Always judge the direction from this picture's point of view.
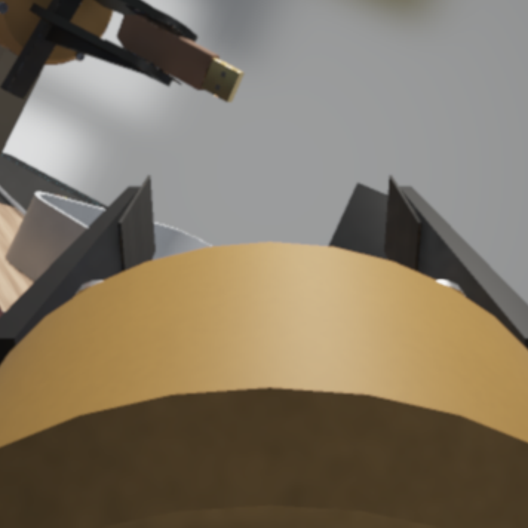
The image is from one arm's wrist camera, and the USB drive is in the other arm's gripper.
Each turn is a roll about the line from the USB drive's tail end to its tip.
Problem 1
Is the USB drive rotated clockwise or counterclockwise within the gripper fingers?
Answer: counterclockwise
